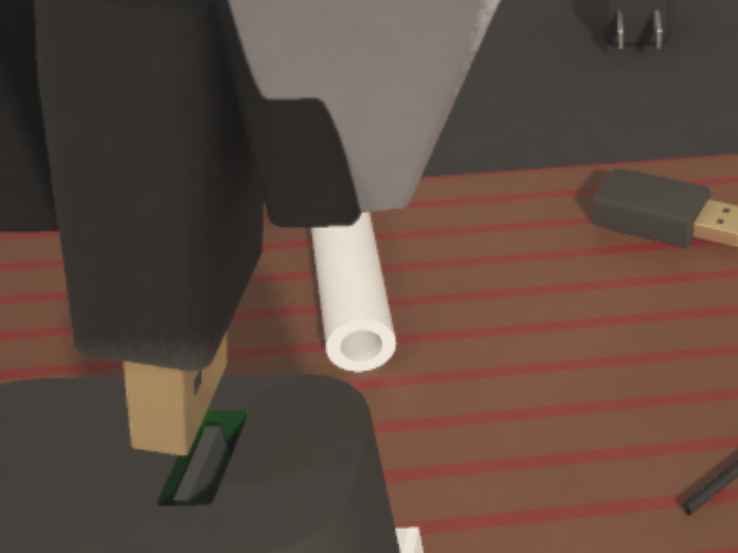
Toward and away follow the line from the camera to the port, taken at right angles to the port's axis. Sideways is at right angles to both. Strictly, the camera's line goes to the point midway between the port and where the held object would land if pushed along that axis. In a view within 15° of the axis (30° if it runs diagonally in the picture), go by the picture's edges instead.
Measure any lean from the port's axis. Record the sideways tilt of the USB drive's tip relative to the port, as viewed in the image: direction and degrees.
Left, 12°
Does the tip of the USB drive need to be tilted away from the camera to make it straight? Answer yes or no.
no
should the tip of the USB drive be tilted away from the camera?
no
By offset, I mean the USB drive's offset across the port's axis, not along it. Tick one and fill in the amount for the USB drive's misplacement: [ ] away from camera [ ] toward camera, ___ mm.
Toward camera, 0.6 mm
